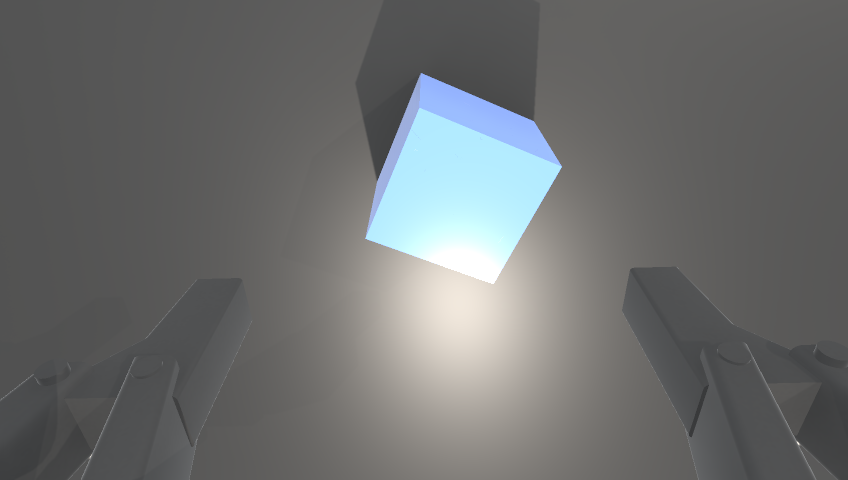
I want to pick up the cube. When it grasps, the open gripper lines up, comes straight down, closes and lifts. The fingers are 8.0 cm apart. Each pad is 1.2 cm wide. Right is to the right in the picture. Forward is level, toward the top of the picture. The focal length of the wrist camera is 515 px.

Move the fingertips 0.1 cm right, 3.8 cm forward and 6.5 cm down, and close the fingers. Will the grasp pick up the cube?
No
